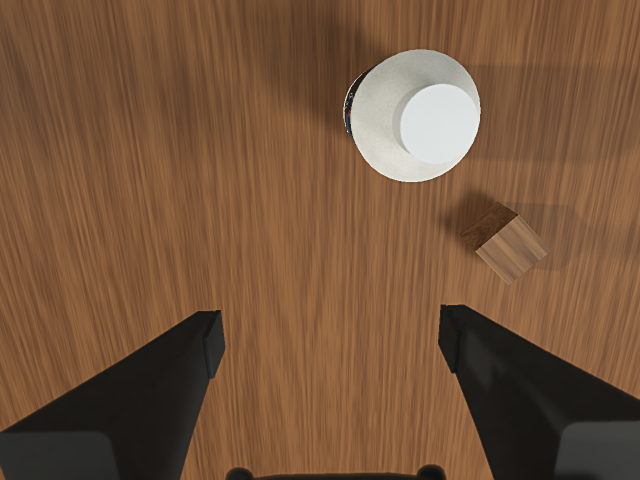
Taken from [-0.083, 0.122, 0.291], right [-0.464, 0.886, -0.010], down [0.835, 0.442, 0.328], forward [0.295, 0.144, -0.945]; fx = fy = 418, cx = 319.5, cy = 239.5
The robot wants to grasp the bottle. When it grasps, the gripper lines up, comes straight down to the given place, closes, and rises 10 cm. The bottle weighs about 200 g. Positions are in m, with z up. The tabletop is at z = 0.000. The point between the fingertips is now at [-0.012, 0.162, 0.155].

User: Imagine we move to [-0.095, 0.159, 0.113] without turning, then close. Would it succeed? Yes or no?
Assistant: Yes

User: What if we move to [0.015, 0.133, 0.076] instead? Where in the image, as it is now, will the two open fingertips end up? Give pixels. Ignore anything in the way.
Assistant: [189, 270] and [331, 267]

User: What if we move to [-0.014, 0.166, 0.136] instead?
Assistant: [244, 306] and [437, 302]
